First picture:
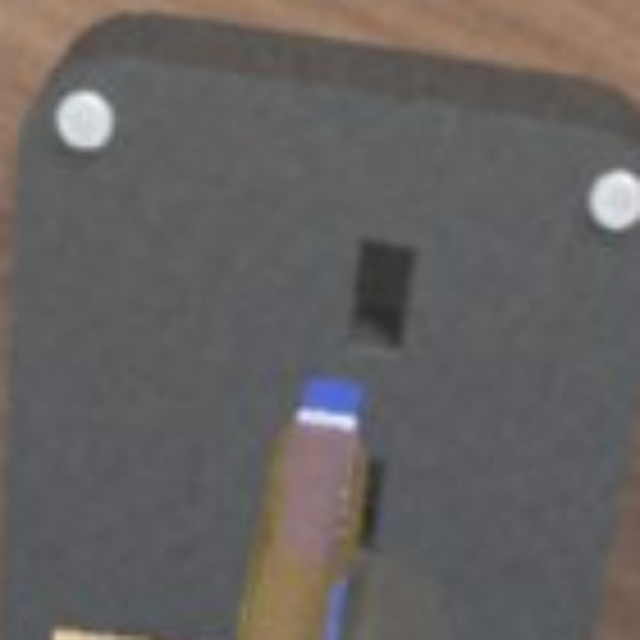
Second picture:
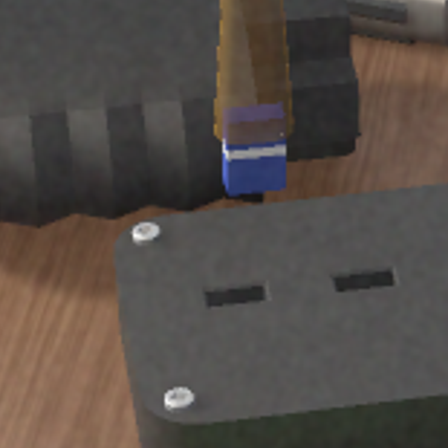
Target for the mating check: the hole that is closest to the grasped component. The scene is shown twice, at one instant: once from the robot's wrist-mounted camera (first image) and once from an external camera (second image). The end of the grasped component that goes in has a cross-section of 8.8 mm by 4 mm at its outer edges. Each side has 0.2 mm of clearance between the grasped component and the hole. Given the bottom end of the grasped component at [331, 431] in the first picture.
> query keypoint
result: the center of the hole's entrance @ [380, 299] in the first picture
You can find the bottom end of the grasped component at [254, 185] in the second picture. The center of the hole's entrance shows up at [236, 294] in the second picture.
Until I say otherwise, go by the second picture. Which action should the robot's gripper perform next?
Move the grasped component 3.6 mm to the left and 2.0 mm away from the viewer. Then push it straight in.
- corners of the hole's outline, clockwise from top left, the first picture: [362, 244], [412, 252], [398, 352], [349, 345]
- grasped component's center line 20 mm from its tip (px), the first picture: [301, 554]
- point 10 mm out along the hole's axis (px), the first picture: [374, 343]
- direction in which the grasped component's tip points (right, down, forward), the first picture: [0.06, -0.55, 0.84]
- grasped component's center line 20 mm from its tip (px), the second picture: [253, 71]
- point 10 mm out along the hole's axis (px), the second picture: [233, 239]
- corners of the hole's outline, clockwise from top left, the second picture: [205, 289], [264, 282], [268, 298], [208, 305]
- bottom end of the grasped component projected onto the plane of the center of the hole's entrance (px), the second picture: [260, 300]
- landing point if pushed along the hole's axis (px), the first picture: [348, 332]
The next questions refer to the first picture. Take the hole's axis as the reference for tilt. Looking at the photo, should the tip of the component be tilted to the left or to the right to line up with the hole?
To the left.
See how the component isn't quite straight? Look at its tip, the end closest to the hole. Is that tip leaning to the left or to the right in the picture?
Right
